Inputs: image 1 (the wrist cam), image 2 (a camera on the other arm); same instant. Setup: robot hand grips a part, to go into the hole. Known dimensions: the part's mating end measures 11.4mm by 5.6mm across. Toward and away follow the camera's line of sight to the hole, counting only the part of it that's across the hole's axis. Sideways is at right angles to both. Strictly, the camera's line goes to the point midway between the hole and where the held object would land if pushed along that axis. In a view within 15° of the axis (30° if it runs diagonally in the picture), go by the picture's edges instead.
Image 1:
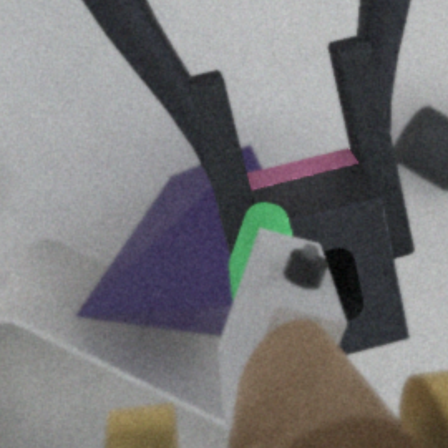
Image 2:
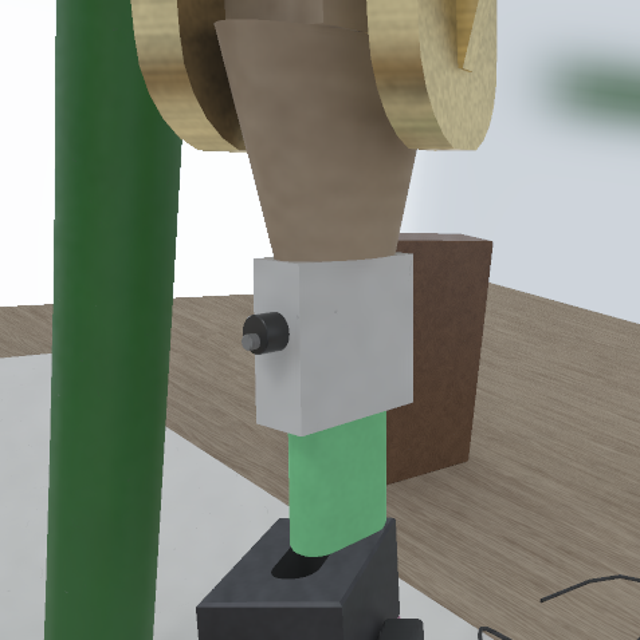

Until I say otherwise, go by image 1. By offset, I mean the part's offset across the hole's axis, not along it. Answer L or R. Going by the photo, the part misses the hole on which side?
L
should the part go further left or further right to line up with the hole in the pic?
further right
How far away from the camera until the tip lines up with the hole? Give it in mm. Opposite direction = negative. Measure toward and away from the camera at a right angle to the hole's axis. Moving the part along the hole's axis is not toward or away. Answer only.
15.5
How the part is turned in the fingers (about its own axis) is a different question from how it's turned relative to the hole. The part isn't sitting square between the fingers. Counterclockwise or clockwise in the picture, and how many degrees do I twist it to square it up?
Counterclockwise, 21°
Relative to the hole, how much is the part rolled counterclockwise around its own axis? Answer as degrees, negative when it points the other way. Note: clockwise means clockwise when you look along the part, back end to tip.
-31
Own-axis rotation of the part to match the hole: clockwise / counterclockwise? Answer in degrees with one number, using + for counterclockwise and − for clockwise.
31
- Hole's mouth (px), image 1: (338, 285)
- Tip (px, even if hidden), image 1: (257, 241)
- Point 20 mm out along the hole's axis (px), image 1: (370, 357)
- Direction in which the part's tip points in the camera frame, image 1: [-0.09, -0.30, 0.95]
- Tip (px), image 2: (340, 535)
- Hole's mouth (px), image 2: (306, 555)
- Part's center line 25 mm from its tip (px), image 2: (338, 319)
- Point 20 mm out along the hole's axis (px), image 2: (297, 411)
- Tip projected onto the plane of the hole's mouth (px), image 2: (344, 617)
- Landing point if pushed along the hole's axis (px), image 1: (249, 212)
